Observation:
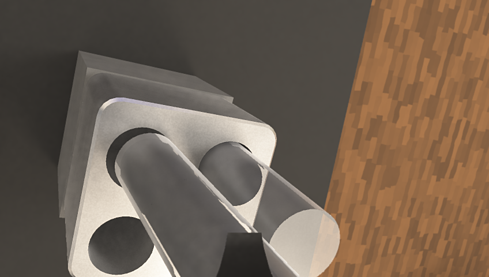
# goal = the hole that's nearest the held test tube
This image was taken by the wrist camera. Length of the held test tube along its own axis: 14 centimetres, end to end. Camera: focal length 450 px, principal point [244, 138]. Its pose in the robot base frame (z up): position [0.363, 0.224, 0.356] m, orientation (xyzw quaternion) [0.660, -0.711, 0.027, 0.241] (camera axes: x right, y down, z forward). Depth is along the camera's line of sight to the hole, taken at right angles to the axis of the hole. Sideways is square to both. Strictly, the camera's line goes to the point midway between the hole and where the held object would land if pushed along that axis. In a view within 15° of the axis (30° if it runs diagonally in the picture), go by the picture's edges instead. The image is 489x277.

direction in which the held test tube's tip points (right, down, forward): [-0.46, -0.33, 0.82]
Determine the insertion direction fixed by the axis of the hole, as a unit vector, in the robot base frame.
[0.00, 0.00, -1.00]
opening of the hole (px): [140, 159]
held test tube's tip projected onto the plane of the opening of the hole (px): [144, 159]
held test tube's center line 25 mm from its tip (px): [164, 186]
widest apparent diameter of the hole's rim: 69 px
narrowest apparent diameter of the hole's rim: 62 px
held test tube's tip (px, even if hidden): [146, 162]
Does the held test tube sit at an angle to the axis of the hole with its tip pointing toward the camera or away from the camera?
toward
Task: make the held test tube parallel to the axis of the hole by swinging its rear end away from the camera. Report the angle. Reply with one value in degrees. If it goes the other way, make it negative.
-6
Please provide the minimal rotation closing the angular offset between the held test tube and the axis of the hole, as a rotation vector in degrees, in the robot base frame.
[-5, 4, 0]
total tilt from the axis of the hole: 7°
